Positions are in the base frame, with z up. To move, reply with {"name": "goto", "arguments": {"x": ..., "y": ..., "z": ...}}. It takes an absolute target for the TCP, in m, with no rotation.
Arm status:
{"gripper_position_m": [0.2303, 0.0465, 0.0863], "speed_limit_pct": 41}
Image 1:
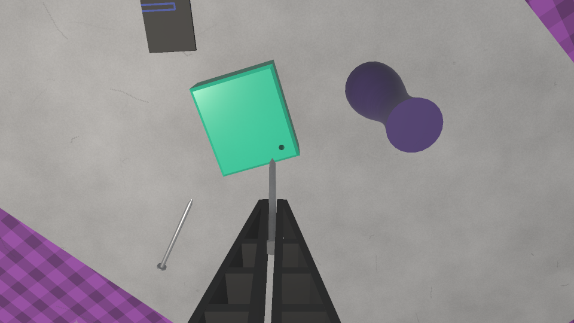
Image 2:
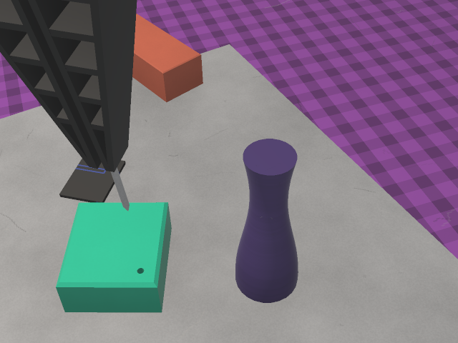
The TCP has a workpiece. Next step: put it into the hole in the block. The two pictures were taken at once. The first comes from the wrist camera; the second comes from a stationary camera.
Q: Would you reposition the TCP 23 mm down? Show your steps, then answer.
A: Now at [0.2303, 0.0465, 0.0863]
Move by [0.0000, 0.0000, -0.0230]
x: 0.2303 + 0.0000 = 0.2303
y: 0.0465 + 0.0000 = 0.0465
z: 0.0863 - 0.0230 = 0.0633
=> {"name": "goto", "arguments": {"x": 0.2303, "y": 0.0465, "z": 0.0633}}
